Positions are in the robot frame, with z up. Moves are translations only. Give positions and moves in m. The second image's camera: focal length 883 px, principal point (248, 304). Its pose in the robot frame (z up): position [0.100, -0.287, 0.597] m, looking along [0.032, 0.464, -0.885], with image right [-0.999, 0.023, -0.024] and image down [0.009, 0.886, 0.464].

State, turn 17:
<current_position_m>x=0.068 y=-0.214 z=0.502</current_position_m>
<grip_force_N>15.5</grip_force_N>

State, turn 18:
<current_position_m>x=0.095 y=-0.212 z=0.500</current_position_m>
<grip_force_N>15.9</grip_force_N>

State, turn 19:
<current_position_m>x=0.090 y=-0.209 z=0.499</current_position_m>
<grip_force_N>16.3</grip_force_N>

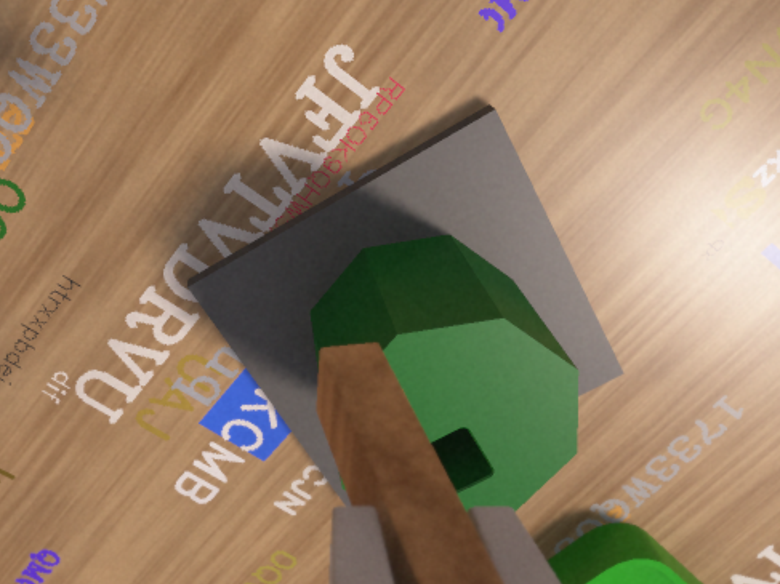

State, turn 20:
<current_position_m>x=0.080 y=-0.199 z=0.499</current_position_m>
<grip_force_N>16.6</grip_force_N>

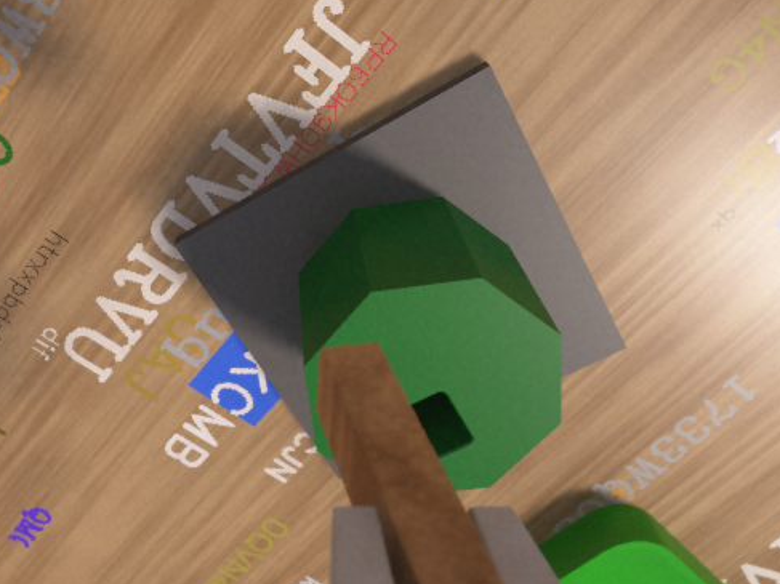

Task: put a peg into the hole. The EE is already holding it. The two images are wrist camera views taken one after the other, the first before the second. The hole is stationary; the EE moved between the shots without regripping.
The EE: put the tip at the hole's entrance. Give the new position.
x=0.057 y=-0.164 z=0.466
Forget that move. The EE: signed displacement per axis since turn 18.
x=-0.015 y=0.013 z=-0.001
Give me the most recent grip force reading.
16.6 N
